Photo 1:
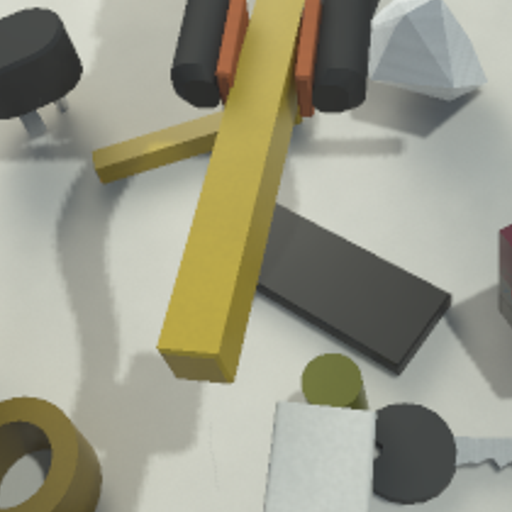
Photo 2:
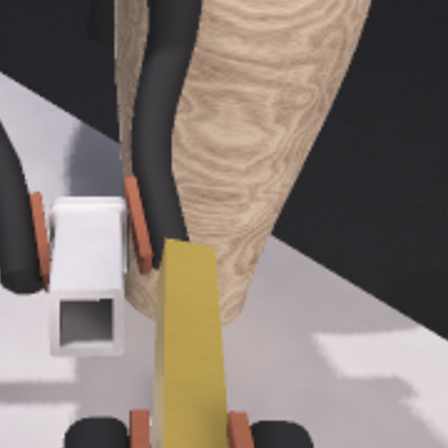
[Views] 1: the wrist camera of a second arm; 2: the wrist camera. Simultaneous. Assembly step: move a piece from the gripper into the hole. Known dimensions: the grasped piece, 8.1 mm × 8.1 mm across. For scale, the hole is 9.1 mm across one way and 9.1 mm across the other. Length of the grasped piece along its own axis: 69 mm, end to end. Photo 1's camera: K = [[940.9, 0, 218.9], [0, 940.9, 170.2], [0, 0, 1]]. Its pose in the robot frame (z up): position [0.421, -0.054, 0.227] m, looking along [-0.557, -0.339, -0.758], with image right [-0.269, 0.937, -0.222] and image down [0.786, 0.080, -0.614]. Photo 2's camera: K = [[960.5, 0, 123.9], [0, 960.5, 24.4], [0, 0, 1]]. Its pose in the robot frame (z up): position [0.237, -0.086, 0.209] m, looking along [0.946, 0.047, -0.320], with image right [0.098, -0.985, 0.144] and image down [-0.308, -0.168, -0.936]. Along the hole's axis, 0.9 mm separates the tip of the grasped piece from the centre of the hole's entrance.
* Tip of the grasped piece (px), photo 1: [194, 369]
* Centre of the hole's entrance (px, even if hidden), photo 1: [325, 422]
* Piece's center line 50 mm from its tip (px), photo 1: [271, 73]
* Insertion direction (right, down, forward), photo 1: [-0.15, 0.83, -0.54]
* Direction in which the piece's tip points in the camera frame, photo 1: [-0.22, 0.80, -0.56]
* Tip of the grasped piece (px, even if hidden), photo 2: [185, 262]
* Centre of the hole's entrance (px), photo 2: [86, 323]
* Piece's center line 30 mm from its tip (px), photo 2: [188, 381]
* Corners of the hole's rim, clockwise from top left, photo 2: [59, 299], [113, 299], [113, 346], [60, 347]
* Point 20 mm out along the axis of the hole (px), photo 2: [84, 399]
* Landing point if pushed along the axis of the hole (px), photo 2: [185, 259]
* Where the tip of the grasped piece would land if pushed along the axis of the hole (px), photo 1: [193, 376]
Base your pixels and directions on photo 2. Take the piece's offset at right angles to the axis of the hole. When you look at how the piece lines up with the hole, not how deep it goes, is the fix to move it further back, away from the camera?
Yes
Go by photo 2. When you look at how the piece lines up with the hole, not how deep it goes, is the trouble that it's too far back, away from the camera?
No
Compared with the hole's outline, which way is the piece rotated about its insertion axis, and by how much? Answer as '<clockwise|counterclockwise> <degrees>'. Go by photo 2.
clockwise 10
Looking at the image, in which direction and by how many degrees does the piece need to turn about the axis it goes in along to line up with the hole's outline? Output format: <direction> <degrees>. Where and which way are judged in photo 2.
counterclockwise 10
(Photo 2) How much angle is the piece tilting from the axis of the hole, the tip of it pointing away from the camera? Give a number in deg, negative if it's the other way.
-2
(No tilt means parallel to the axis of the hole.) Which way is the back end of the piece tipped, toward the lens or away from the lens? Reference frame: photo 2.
Away from the lens
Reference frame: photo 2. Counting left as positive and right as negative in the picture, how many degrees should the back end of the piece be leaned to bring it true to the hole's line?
-4°
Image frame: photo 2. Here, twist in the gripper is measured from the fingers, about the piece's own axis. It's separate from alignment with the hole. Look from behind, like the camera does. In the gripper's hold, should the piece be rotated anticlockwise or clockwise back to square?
It should be rotated anticlockwise by 8 degrees.
